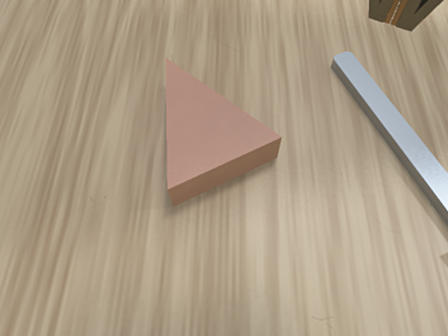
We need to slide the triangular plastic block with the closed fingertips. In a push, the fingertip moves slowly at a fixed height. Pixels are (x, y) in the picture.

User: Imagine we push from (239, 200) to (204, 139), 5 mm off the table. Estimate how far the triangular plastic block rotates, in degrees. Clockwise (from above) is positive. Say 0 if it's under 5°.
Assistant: 0
